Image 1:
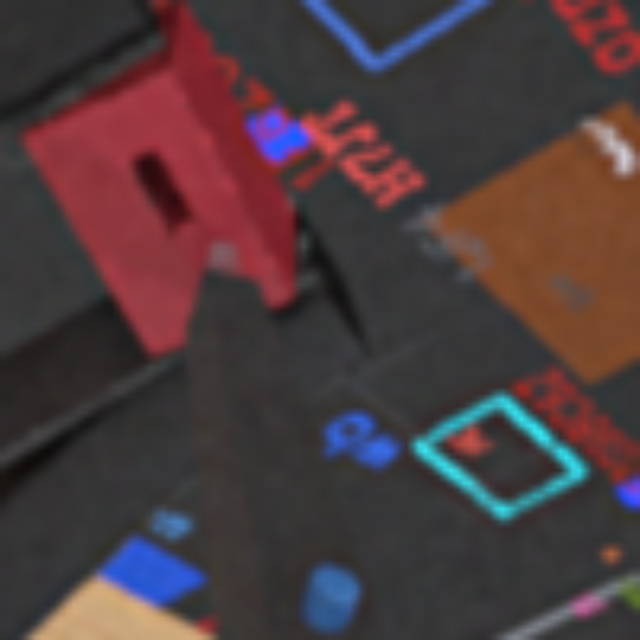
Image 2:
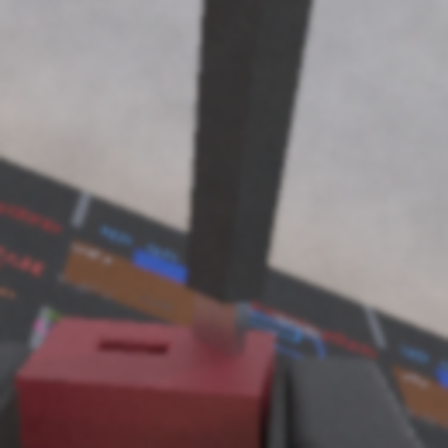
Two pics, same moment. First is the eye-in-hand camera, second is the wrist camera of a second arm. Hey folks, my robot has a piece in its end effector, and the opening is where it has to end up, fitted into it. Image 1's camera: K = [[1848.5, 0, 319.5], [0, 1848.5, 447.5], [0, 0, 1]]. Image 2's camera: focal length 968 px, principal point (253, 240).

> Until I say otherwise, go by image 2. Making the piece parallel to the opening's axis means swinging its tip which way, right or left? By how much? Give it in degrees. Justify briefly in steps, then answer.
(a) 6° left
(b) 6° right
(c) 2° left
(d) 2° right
Tip at (217, 345)
20 mm back along its center line: (241, 136)
If it were straight, that would be at (218, 139)
The difference has a component of 24.6 px right
At about 11.19 px/mm, that's 24.6 / 11.19 = 2.2 mm
Its rear end leans asin(2.2 / 20) = 6° that way, so its tip points left
=> b
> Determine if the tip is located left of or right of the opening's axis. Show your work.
Tip at (217, 345), opening at (132, 345)
Gap along the axis ≈ 0.3 mm
Pushed straight in, it lands at (217, 348)
Its miss has a component of 84.7 px right
Scale that way ≈ 10.54 px/mm
Offset = 84.7 / 10.54 = 8.0 mm
=> Right
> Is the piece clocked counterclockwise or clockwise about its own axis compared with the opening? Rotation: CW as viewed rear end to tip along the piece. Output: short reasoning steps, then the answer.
Across its tip, its midline runs from (210, 346) to (224, 344)
Matched to the opening, that would run from (215, 348) to (218, 342)
So it's rolled about 42° clockwise
=> Clockwise
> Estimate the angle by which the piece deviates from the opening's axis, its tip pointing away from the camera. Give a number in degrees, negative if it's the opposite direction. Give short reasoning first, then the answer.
If it were straight, the piece would be seen about 64° from end-on
It's seen about 71° from end-on
Its rear end leans 71 - 64 = 7° away from the camera, so its tip points toward the camera
=> -7
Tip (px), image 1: (214, 273)
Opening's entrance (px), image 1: (161, 192)
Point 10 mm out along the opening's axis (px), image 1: (152, 251)
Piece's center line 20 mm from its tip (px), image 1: (244, 410)
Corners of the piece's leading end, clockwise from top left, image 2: (190, 336), (204, 334), (244, 354), (230, 357)
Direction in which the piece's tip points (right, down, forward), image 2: [-0.12, 0.97, 0.22]
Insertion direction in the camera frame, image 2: [-0.02, 0.94, 0.33]
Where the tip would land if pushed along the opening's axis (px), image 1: (214, 271)
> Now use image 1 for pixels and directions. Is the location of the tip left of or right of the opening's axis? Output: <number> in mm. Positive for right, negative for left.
5.0
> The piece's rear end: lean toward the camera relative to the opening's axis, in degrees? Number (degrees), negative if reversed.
0
